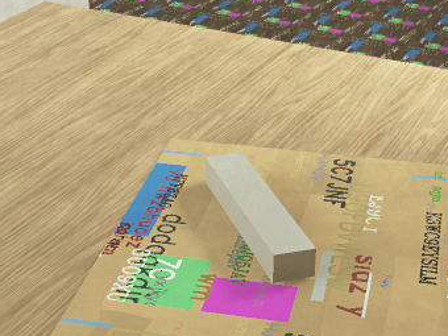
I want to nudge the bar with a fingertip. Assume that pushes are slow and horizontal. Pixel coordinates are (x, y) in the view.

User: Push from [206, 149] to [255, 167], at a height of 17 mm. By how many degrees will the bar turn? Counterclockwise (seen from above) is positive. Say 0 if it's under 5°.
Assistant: -10
